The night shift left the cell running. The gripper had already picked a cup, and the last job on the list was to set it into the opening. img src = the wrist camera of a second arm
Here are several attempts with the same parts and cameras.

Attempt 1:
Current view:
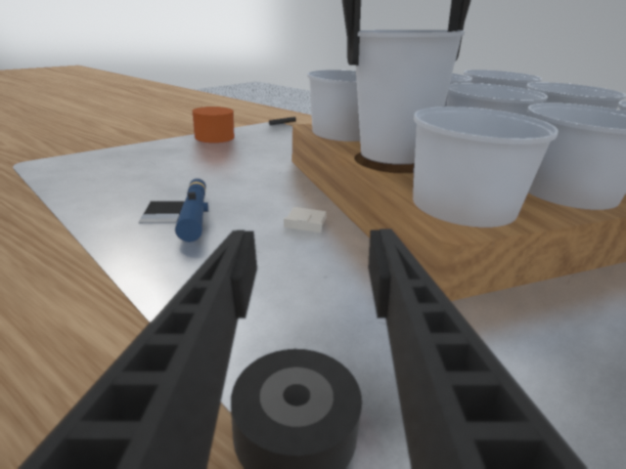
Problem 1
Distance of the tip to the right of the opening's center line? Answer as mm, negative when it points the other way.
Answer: 2.3
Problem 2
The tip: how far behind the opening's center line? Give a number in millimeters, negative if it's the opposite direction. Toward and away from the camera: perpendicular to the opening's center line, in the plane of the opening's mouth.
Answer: -0.7
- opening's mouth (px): (391, 160)

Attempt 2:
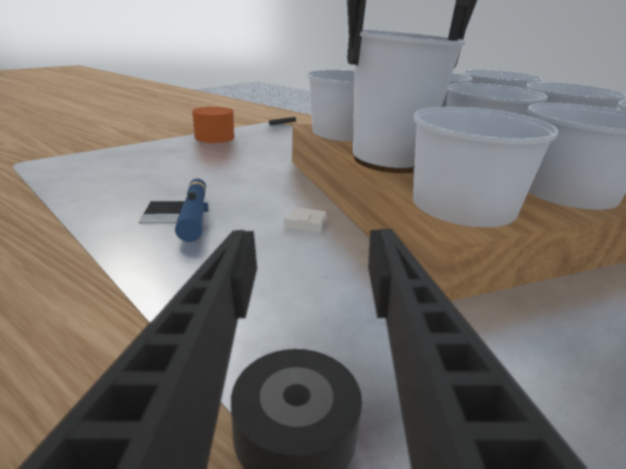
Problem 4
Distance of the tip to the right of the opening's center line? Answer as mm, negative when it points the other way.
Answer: -2.7
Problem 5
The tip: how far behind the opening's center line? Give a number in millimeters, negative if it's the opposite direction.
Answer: -1.4
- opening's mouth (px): (391, 160)

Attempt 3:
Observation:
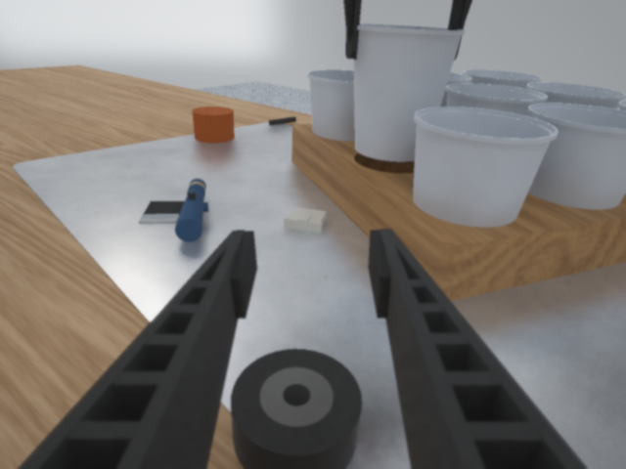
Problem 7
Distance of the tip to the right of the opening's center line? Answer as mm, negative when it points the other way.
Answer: -1.6
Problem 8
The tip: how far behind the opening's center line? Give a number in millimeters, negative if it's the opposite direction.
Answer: -2.4
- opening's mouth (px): (391, 160)

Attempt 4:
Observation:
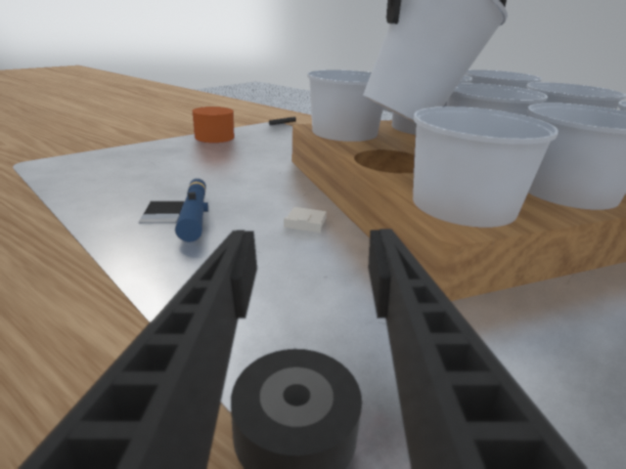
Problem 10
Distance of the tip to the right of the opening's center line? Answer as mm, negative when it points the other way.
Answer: -1.8
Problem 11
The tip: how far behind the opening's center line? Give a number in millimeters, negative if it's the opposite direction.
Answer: 2.3
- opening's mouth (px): (391, 160)

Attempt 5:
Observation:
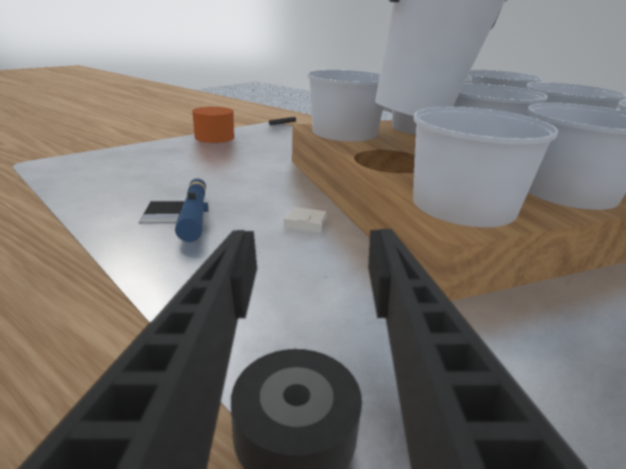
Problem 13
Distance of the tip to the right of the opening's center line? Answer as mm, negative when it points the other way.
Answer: 7.0
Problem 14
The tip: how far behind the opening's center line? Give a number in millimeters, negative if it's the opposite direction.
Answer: 4.1
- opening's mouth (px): (391, 160)

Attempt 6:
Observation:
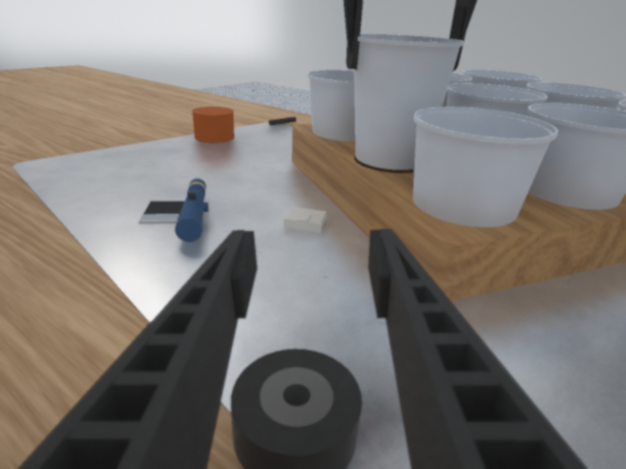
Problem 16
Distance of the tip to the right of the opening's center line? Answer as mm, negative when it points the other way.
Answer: -1.0
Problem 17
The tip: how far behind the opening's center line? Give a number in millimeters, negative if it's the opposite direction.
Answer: -0.5
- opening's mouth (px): (391, 160)

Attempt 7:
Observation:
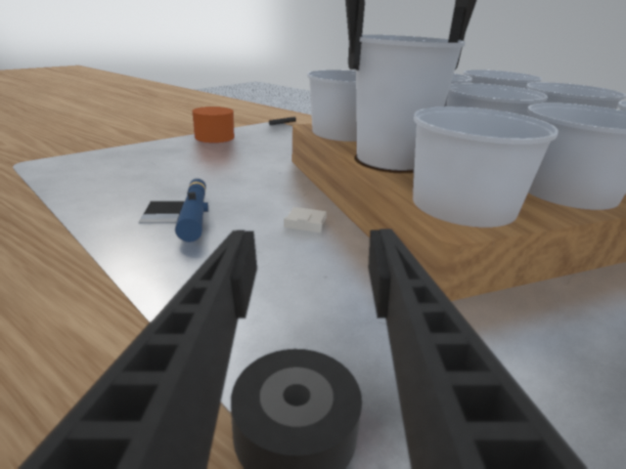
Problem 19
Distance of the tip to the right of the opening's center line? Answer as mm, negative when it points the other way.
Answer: 0.0
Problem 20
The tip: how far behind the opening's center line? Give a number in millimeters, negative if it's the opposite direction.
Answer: 0.0
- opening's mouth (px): (391, 160)

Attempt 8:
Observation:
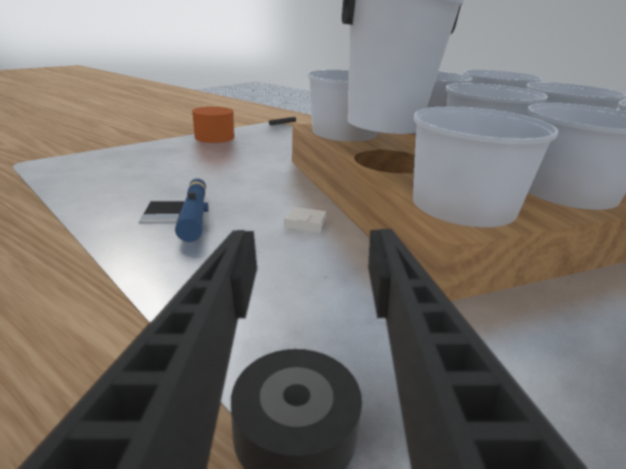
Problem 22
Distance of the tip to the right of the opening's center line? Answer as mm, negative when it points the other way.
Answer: -7.8
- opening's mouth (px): (391, 160)
